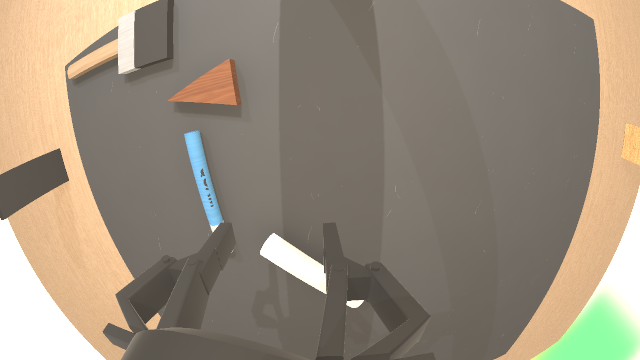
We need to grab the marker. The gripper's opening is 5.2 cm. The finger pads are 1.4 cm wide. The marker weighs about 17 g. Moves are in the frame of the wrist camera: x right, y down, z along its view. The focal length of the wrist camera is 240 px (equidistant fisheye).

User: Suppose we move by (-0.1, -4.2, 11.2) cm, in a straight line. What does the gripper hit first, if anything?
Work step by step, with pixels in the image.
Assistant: Path of the gripper's tip: (276, 234) to (295, 168)
Height above the table: 10.7 cm to -1.2 cm
After 10.8 cm, a finger hits the table at (321, 164).
Answer: The table
